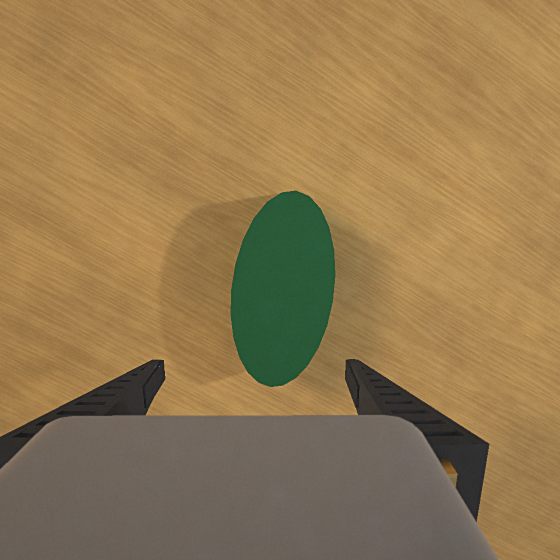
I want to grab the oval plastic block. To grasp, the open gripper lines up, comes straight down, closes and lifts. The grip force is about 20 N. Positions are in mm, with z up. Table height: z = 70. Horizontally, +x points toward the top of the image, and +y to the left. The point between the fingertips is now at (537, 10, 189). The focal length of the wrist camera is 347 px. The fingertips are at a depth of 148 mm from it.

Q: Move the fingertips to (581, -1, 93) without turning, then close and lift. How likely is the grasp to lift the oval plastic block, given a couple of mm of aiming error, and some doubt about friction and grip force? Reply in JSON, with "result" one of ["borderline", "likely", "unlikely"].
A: {"result": "likely"}

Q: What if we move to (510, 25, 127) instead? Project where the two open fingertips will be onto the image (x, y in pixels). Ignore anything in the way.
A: (176, 360) and (300, 360)

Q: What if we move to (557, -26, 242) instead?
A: (230, 397) and (521, 396)
